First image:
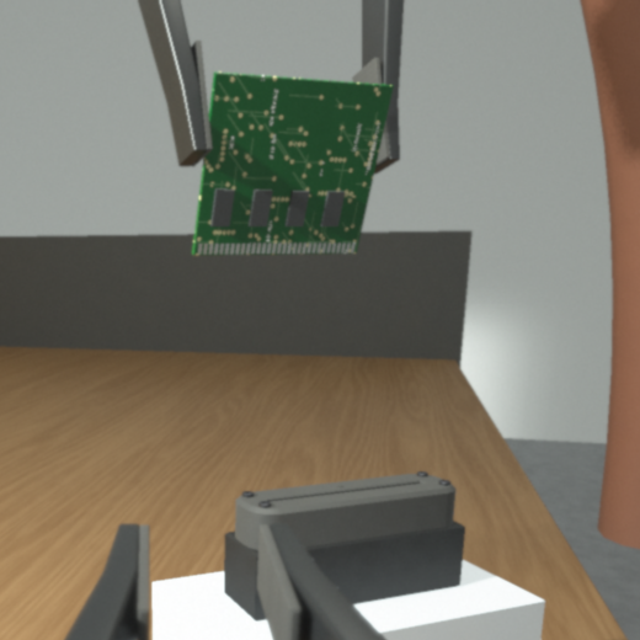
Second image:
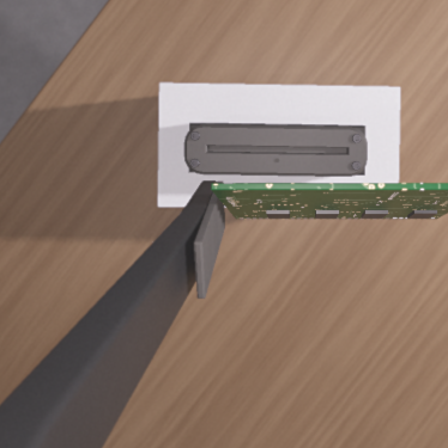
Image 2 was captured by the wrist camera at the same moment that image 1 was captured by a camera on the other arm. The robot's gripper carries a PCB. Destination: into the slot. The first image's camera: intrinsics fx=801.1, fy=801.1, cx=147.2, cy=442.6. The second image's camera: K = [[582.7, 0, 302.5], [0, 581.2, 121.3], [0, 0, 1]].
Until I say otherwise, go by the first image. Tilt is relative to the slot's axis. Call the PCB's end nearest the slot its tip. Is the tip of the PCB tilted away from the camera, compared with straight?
Yes

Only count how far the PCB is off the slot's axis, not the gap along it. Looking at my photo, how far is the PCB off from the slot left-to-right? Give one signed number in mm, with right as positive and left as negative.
-27.8 mm

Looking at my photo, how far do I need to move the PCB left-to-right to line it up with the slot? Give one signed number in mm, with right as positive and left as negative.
+27.8 mm

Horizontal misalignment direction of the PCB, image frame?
left

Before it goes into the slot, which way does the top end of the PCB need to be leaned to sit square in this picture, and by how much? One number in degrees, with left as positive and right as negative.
9°

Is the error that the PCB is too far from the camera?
Yes

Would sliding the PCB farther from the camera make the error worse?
Yes
